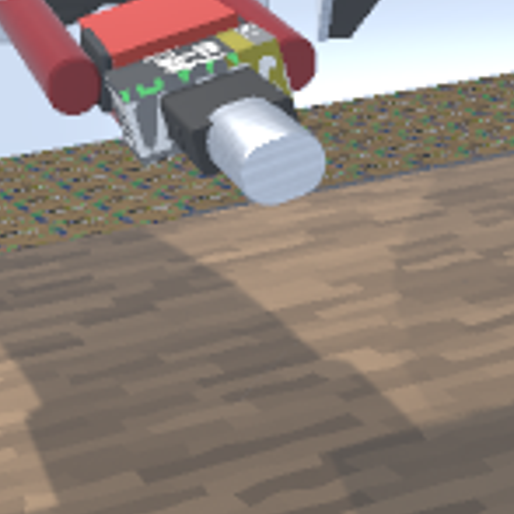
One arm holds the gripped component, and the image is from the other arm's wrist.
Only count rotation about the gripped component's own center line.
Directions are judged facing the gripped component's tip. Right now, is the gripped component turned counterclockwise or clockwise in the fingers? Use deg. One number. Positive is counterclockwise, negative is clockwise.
+14
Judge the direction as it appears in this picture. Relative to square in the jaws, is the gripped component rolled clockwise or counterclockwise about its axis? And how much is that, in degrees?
Counterclockwise, 14 degrees
